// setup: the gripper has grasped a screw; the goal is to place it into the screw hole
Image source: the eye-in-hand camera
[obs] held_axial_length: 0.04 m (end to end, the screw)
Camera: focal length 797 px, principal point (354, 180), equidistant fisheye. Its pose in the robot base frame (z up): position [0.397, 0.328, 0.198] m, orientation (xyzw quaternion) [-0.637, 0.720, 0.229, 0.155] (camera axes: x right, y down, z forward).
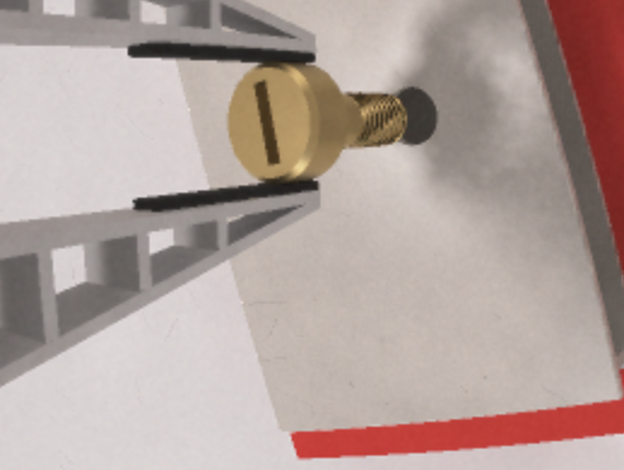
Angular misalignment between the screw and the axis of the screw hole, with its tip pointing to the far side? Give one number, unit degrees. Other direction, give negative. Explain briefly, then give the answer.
Tip at (386, 119)
30 mm back along its center line: (300, 121)
If it were straight, that would be at (310, 129)
The difference has a component of 9.3 px to the far side
At about 4.27 px/mm, that's 9.3 / 4.27 = 2.2 mm
Its back end leans asin(2.2 / 30) = 4° that way, so its tip points to the near side
Answer: -4
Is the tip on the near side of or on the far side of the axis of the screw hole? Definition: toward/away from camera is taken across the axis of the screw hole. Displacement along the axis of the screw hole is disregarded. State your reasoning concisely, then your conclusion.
Tip at (386, 119), screw hole at (410, 116)
Gap along the axis ≈ 1.5 mm
Pushed straight in, it lands at (389, 119)
Its miss has a component of 21.6 px to the far side
Scale that way ≈ 3.95 px/mm
Offset = 21.6 / 3.95 = 5.5 mm
Answer: far side
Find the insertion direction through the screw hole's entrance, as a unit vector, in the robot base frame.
[0.00, 0.00, -1.00]
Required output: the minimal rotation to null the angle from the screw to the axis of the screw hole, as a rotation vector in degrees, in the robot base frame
[4, -4, 0]
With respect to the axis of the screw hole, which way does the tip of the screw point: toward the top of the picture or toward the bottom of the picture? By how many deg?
down, 4°
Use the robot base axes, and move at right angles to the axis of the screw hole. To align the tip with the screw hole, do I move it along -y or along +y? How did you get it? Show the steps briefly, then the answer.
Move toward the bottom of the picture ≈ 0.1 mm, along [-1.00, 0.00, 0.00]
Move to the far side ≈ -5.5 mm, along [0.00, 1.00, 0.00]
y: 0.1 × 0.0 + -5.5 × 1.0 = -5.5 mm
Answer: -y
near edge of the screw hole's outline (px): (437, 112)
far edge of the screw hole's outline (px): (385, 119)
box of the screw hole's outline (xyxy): [385, 87, 437, 145]
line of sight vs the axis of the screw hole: 27°
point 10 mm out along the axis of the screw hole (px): (389, 119)
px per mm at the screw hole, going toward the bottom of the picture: 4.5
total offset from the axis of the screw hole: 5.5 mm
